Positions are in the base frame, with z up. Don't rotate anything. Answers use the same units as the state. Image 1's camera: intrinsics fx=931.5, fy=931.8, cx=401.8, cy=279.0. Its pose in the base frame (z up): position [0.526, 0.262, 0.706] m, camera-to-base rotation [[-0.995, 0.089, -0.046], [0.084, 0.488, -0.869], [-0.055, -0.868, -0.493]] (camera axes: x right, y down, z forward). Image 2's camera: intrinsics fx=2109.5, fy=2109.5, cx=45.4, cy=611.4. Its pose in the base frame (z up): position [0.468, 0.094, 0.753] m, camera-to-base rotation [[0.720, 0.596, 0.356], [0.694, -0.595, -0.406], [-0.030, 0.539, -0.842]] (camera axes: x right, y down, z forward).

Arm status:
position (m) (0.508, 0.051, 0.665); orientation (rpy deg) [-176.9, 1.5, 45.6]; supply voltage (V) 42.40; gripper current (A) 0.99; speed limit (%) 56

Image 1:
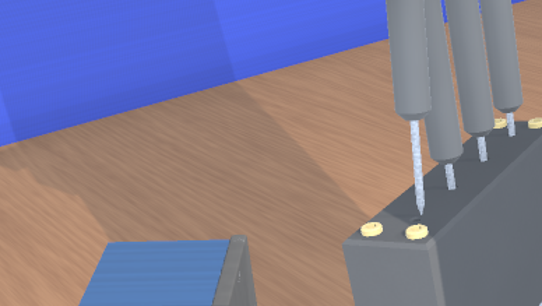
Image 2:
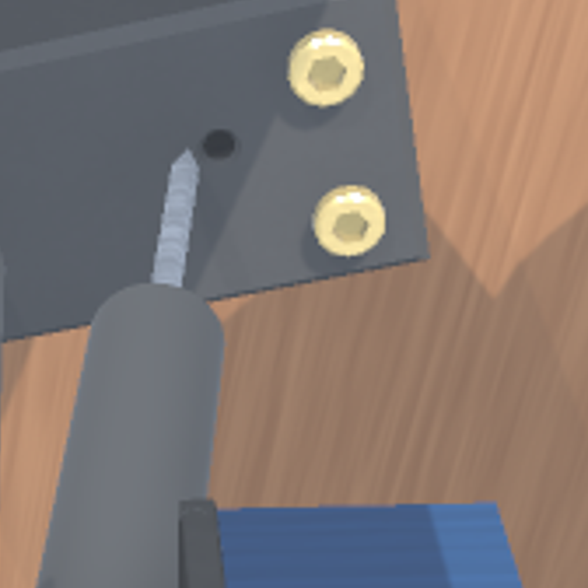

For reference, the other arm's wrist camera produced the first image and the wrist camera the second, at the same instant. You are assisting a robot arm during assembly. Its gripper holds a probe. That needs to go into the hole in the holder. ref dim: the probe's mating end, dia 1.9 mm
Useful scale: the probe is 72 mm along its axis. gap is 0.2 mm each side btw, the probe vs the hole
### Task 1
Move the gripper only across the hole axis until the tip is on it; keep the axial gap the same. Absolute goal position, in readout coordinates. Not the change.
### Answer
(0.510, 0.053, 0.665)
